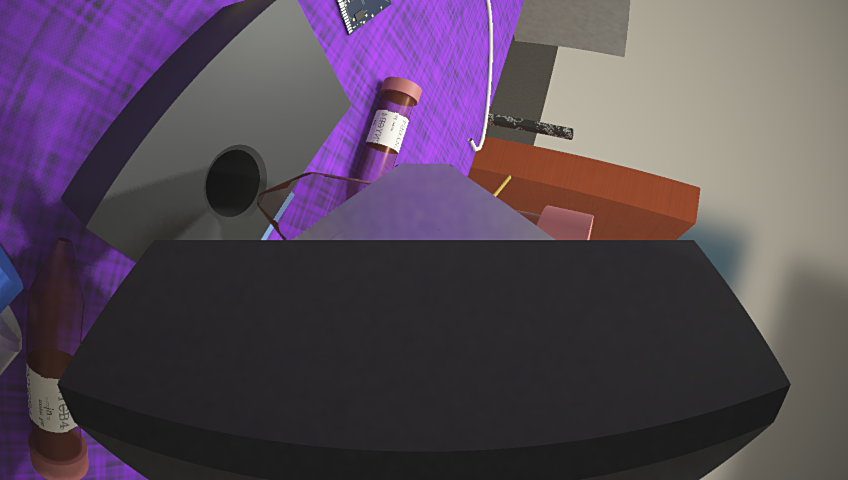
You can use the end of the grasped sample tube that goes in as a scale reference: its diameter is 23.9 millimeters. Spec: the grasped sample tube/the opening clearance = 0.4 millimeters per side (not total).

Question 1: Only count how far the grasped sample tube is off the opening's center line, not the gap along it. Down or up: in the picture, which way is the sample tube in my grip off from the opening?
down

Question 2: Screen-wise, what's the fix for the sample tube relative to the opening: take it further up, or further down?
Take it further up on the screen.

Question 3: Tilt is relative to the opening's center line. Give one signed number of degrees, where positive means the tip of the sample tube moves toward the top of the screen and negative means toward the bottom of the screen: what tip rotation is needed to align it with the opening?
2

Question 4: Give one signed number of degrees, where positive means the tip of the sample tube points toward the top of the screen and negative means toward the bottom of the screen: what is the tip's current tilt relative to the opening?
-2

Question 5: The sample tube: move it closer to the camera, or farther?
Closer
